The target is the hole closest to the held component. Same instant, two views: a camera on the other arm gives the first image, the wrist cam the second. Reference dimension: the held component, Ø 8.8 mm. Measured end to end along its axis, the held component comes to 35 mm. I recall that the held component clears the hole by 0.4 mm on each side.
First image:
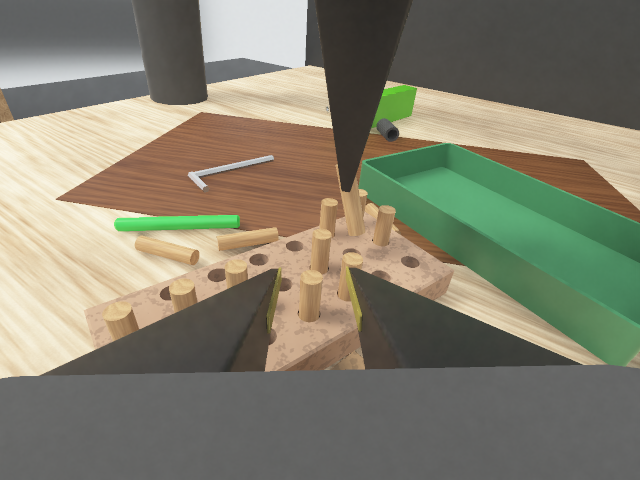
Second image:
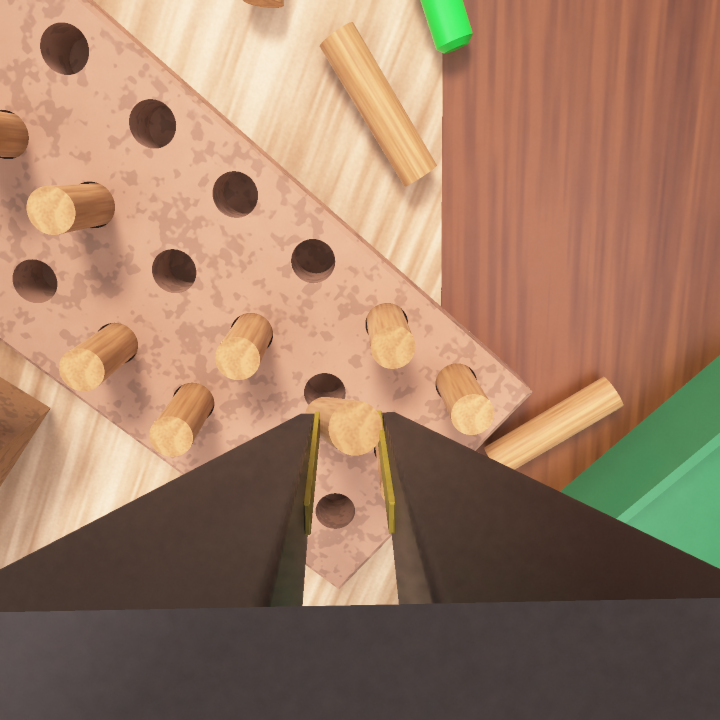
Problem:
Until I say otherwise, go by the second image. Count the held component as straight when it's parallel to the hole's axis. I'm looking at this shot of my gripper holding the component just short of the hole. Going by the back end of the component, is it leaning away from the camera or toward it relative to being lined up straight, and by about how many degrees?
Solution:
Toward the camera, 19°

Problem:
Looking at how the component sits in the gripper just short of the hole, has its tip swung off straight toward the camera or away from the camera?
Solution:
Its tip has swung 19° away from the camera.

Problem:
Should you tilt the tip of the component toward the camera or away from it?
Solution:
toward

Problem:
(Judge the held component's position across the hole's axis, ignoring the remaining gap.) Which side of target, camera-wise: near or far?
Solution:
Far.

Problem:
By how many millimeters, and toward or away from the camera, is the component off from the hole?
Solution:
0.9 mm away from the camera.

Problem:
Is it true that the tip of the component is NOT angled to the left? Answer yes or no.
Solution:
no

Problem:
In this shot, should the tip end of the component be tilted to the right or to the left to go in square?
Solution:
It should be tilted to the right.
